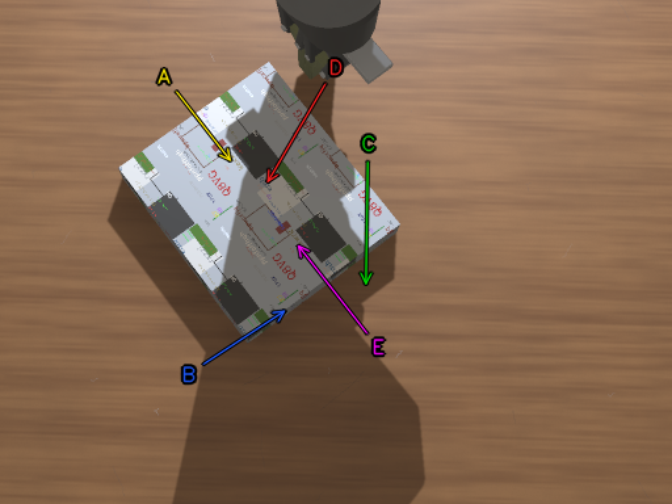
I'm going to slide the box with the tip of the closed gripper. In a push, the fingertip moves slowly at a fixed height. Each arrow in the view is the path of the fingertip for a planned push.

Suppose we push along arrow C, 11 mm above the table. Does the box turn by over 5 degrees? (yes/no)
yes

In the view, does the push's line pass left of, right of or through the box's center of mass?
Right of it

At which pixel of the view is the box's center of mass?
(258, 200)

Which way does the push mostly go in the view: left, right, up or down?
down

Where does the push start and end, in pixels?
From (367, 161) to (365, 283)
